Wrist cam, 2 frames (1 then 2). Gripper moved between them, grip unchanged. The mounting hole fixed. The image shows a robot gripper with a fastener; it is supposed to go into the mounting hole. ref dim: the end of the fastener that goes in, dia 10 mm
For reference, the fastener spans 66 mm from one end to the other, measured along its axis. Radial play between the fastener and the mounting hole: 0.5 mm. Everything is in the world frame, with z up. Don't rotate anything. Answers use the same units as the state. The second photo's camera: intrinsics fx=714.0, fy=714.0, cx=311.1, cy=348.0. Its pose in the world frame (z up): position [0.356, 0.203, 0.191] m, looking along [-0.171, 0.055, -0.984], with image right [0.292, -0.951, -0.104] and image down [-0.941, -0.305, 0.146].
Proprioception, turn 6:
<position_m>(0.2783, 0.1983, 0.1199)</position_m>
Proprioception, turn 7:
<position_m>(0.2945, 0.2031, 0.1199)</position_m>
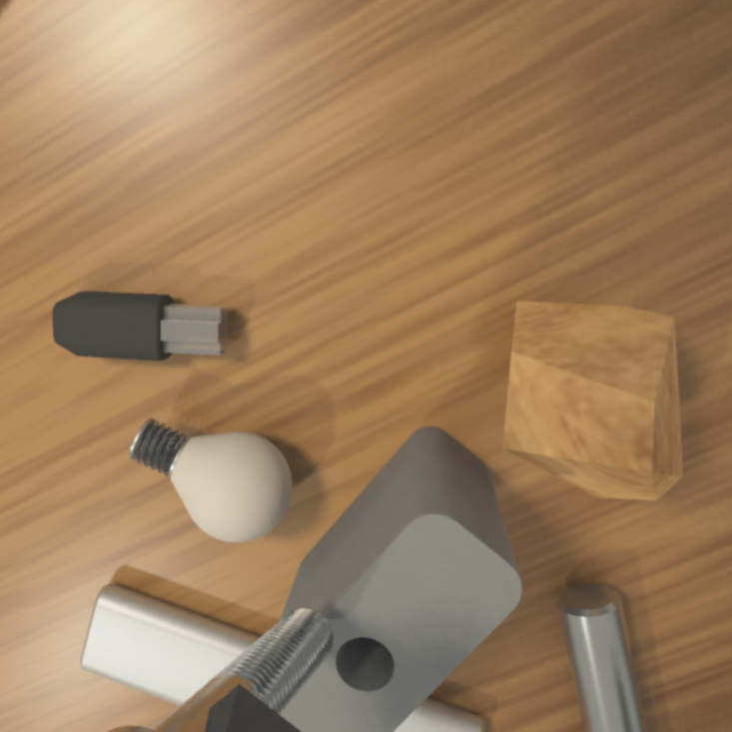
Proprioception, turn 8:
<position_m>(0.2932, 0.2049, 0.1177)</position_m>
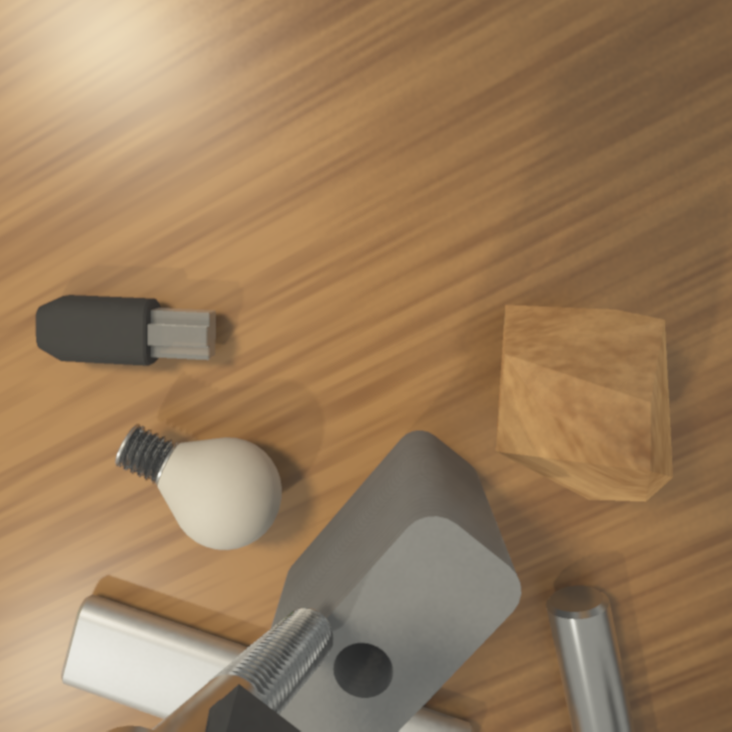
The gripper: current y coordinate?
0.2049 m
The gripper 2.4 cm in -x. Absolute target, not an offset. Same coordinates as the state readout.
(0.2692, 0.2049, 0.1177)
